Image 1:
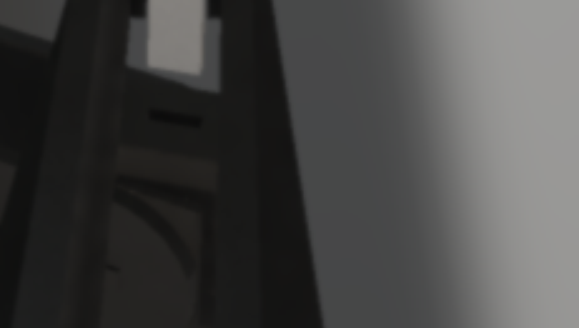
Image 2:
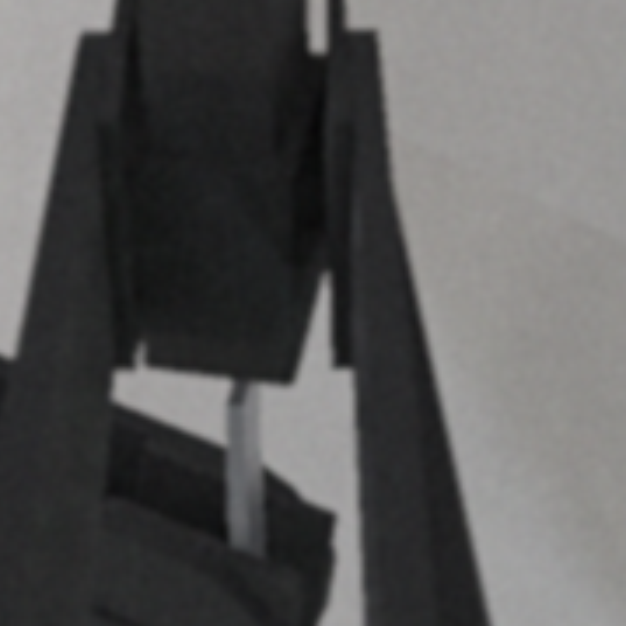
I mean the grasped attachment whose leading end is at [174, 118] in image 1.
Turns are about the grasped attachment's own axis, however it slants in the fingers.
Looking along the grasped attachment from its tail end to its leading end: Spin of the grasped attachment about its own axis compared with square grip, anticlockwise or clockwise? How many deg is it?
Clockwise, 11 degrees
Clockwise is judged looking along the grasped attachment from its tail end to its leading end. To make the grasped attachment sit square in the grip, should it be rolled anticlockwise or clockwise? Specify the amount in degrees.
Anticlockwise, 11 degrees
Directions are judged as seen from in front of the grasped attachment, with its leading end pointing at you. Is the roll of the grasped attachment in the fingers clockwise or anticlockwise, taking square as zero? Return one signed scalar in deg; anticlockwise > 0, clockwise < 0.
11
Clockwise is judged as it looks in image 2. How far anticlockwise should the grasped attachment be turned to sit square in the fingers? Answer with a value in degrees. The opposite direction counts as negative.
11
